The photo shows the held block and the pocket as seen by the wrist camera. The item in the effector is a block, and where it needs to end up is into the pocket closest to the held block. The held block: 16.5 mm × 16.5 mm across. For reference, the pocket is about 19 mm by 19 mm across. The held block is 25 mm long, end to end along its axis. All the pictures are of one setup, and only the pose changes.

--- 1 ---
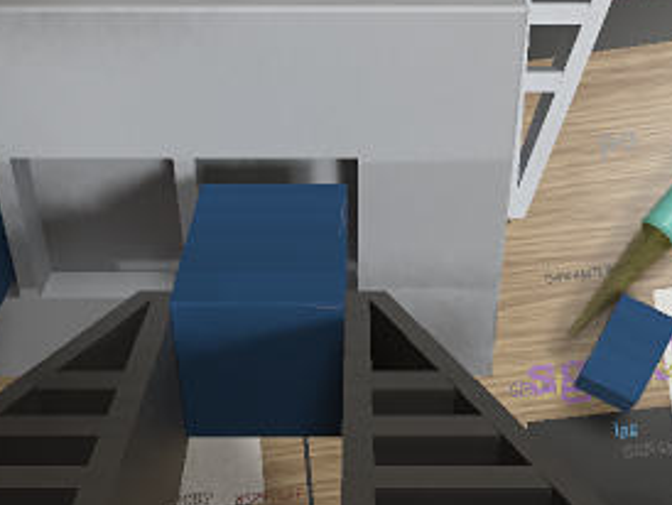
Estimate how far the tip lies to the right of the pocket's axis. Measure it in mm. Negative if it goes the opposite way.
0.0
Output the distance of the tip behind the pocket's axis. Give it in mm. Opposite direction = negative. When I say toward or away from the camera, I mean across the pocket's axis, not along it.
0.0
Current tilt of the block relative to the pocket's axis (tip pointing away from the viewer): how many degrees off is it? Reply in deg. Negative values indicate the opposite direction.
0
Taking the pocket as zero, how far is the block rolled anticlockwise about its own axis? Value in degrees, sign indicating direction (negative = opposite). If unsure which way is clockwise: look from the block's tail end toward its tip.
0
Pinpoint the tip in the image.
(277, 247)
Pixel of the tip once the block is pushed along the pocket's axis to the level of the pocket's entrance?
(279, 231)
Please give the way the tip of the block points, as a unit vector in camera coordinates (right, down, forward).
[0.00, -0.60, 0.80]
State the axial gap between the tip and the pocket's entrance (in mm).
4.0

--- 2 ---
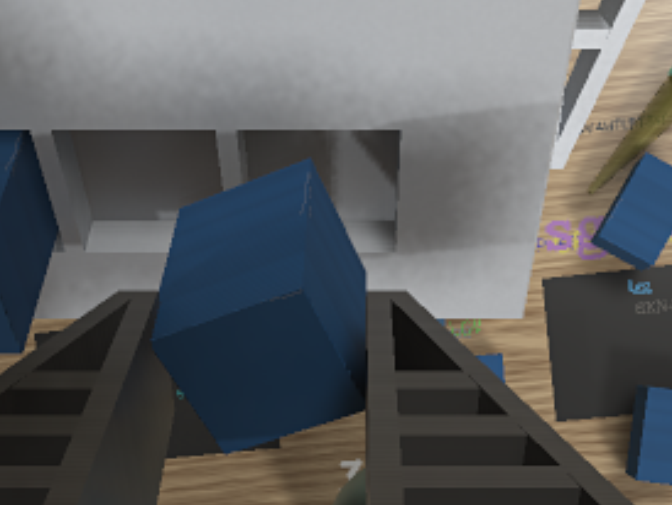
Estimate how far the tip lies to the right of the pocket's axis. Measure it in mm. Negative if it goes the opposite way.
-5.1
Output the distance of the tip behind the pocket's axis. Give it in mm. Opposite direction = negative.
+0.8
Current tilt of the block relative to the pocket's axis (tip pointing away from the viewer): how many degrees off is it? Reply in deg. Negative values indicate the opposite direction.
+10
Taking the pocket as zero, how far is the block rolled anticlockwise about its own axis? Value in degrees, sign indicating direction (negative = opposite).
+23
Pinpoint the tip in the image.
(275, 240)
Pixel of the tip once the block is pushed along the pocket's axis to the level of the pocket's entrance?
(278, 197)
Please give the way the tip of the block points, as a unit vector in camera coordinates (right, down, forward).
[-0.01, -0.64, 0.77]
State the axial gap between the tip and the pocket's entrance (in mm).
7.9
